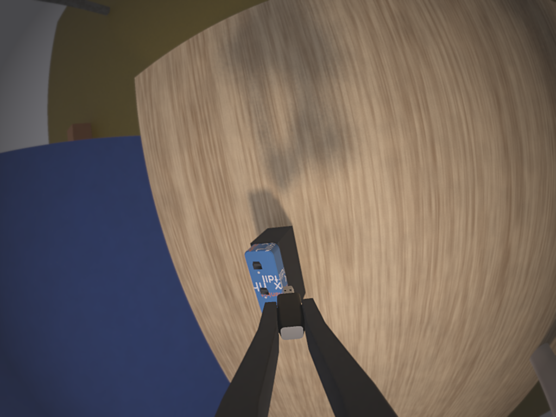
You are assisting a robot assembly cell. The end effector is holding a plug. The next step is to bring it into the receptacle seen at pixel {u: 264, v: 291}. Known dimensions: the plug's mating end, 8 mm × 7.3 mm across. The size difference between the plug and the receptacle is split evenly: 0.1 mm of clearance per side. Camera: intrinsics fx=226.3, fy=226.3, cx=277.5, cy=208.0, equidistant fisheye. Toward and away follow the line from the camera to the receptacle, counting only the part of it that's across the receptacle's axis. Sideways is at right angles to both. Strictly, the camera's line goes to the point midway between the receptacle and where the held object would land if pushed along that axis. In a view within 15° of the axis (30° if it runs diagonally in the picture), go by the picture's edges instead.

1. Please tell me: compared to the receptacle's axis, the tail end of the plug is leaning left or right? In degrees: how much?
Right, 16°
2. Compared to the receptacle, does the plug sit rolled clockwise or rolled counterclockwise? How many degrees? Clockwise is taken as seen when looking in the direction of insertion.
Unclear from this view: probably between 34° clockwise and 1° counterclockwise. A closer look or another angle would help.
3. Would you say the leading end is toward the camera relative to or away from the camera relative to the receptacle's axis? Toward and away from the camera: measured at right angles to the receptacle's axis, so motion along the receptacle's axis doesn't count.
Toward
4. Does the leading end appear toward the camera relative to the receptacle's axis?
Yes
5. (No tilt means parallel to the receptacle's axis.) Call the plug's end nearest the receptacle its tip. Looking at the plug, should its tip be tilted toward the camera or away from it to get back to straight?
toward
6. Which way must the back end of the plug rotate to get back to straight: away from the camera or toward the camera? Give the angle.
Away from the camera, 13°
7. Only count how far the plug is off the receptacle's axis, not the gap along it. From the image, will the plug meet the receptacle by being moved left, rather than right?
Yes
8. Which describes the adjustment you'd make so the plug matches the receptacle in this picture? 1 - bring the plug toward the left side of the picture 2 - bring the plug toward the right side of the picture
1
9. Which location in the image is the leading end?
(287, 290)
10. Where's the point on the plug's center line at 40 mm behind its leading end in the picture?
(291, 328)
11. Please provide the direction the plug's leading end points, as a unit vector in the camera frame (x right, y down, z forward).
[-0.01, -0.20, 0.98]
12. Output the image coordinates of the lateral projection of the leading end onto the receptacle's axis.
(252, 307)
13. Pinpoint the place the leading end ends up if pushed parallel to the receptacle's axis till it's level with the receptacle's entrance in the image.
(297, 272)
